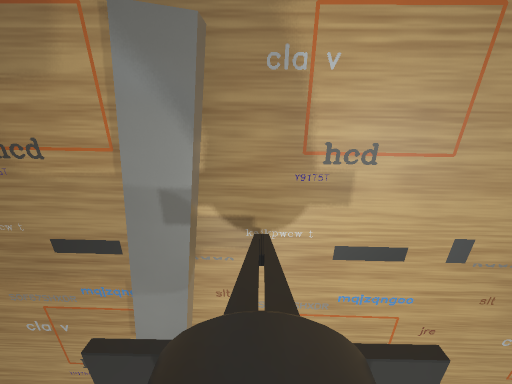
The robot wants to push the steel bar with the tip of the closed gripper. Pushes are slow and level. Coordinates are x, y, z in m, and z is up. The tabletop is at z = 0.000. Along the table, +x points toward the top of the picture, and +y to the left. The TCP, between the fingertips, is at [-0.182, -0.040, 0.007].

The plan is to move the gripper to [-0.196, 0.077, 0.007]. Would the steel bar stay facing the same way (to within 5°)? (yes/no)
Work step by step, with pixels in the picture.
The push goes from [261, 238] to [113, 251].
In the picture, it goes mostly left.
The center of mass is at [163, 225].
The push's line passes below the center of mass.
Pushing left, below the center of mass, turns it clockwise.
Answer: no
